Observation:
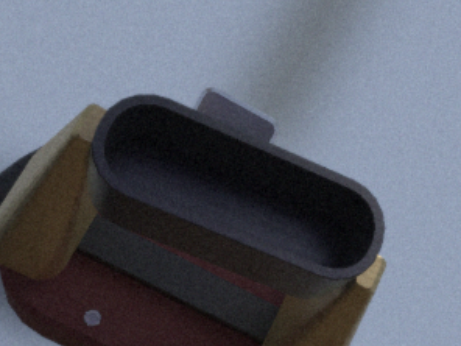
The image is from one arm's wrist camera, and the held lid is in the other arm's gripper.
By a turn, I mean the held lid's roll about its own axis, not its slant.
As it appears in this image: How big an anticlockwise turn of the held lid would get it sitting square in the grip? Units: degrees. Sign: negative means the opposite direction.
-5
